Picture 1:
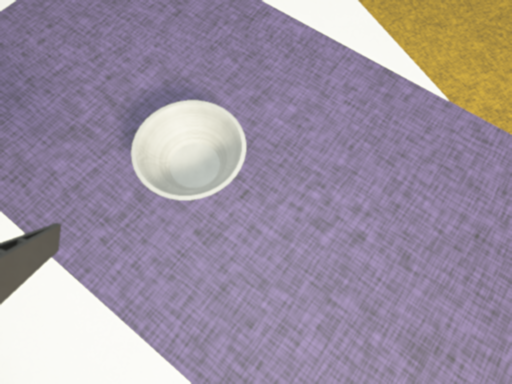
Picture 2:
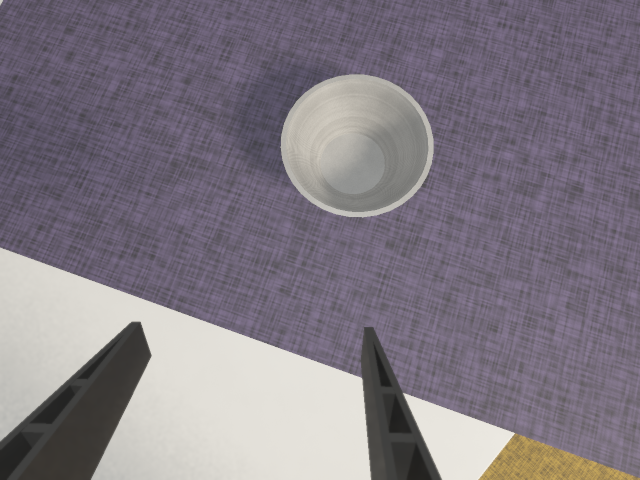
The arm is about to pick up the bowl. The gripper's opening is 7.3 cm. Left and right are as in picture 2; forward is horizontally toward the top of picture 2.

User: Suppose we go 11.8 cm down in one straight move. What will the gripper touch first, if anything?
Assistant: Nothing
